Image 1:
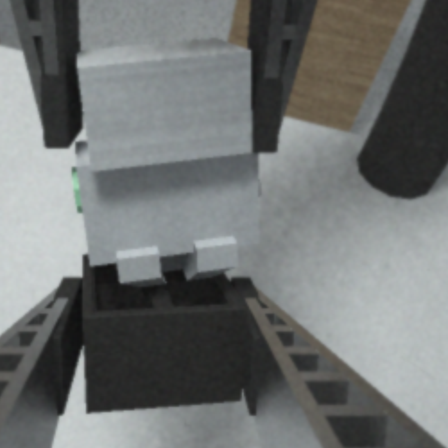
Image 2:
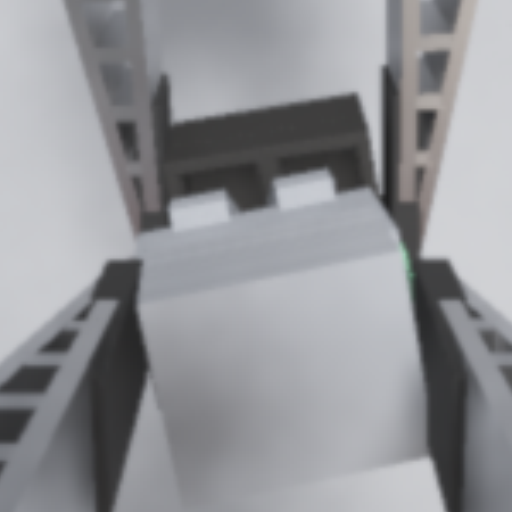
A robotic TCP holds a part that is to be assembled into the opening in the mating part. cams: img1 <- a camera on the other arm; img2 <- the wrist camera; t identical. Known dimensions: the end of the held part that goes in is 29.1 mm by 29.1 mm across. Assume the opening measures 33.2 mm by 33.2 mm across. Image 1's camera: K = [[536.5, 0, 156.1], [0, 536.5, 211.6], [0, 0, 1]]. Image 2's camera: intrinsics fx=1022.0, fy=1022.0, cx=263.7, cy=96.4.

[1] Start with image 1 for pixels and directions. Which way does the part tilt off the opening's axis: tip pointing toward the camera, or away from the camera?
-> Away

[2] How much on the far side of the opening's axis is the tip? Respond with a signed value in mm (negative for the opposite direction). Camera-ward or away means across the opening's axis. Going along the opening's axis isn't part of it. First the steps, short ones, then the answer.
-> Image 1: tip at (170, 265), opening at (155, 277)
Image 2: tip at (261, 250), opening at (282, 244)
Let g be the gap along the axis, d the offset away from image 1's camera, and s the offset to the right in image 1
s ≈ 4.1 mm
In image 1 it looks 3.3 mm out along the axis: 0.91 g + 0.41 d - 0.01 s = 3.3
In image 2 it looks 1.1 mm out along the axis: 0.41 g + 0.91 d - 0.01 s = 1.1
Solving: g = 3.9 mm, d = -0.5 mm
So: -0.5

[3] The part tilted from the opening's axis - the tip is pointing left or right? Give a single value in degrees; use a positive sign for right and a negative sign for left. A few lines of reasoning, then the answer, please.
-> Tip at (170, 265)
50 mm back along its center line: (157, 78)
If it were straight, that would be at (174, 75)
The difference has a component of 16.9 px left
At about 4.19 px/mm, that's 16.9 / 4.19 = 4.0 mm
Its back end leans asin(4.0 / 50) = 5° that way, so its tip points right
So: 5

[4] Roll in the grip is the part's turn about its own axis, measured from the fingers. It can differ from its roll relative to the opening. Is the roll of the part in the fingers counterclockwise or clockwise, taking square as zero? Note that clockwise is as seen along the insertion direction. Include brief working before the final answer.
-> Across its tip, its midline runs from (137, 269) to (203, 260)
Square in the fingers, that would run from (137, 266) to (204, 263)
So it's rolled about 10° counterclockwise
So: Counterclockwise
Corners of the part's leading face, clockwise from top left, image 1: (134, 254), (196, 246), (211, 277), (141, 287)
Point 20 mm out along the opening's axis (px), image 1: (156, 207)
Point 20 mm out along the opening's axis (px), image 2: (284, 291)
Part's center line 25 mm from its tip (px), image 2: (271, 298)
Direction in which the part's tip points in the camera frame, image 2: [-0.07, -0.17, 0.98]
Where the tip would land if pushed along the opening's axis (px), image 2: (261, 242)
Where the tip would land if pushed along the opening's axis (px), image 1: (170, 278)

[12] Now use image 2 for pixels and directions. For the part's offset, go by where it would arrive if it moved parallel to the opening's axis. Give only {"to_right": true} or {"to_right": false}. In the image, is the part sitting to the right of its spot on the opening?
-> {"to_right": false}

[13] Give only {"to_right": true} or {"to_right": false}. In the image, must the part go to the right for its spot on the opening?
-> {"to_right": true}
